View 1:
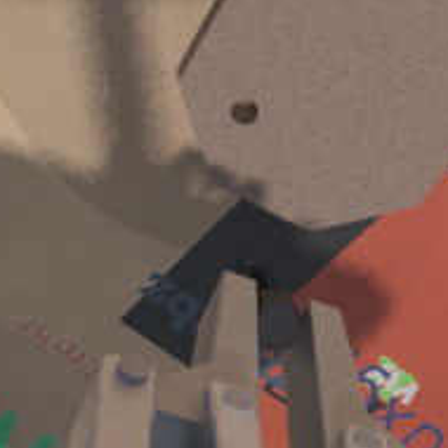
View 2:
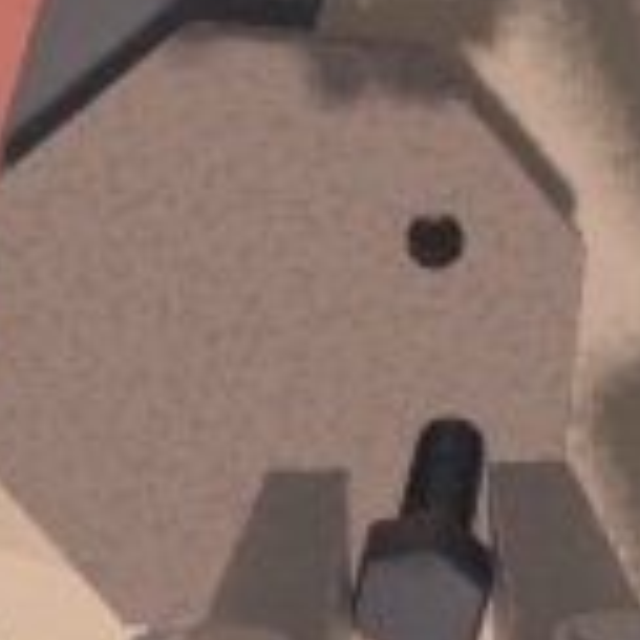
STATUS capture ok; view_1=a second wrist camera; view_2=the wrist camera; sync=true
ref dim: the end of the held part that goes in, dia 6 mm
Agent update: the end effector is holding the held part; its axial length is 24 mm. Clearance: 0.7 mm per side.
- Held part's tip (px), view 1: (250, 264)
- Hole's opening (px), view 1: (244, 112)
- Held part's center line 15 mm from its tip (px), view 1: (266, 302)
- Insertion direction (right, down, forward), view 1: [0.00, -0.51, 0.86]
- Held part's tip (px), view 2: (451, 447)
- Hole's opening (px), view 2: (435, 240)
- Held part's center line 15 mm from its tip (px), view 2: (431, 542)
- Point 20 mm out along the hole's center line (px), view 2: (438, 278)
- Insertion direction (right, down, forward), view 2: [-0.04, -0.07, 1.00]
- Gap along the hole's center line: 74.5 mm
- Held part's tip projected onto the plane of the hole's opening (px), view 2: (434, 250)
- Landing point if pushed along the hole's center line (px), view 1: (246, 108)

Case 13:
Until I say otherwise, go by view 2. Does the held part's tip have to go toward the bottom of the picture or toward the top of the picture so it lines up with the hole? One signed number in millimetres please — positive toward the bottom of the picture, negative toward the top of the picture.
-1.2

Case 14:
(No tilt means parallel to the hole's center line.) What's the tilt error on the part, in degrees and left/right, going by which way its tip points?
7° right

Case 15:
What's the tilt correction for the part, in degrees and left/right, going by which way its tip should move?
7° left

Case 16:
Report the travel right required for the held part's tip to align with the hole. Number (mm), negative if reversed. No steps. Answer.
0.1

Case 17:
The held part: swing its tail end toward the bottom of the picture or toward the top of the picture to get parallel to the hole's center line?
Up

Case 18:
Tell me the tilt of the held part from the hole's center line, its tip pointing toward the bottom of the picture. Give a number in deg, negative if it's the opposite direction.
-9

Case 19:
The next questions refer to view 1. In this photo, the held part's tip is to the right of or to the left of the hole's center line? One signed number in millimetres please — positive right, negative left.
0.6
